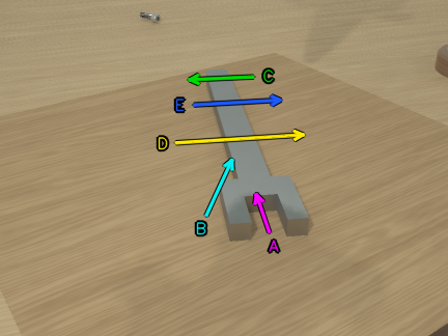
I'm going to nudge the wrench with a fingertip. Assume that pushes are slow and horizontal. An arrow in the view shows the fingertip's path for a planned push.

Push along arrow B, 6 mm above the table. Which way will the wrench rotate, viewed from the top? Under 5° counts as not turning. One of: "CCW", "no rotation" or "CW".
no rotation
